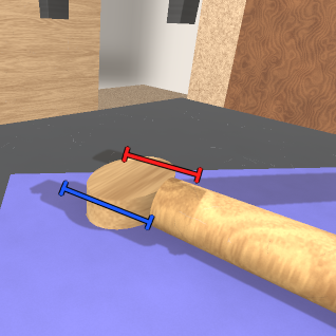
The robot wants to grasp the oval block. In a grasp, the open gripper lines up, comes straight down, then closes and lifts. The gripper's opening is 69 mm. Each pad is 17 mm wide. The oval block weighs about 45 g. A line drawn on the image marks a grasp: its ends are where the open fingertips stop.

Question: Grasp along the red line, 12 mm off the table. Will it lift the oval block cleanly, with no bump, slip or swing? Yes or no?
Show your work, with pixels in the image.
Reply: Open fingertips: [125, 154] and [198, 175]
Way in: clear.
Between the pads: nothing. They close 2 mm to the side of it.
Answer: No
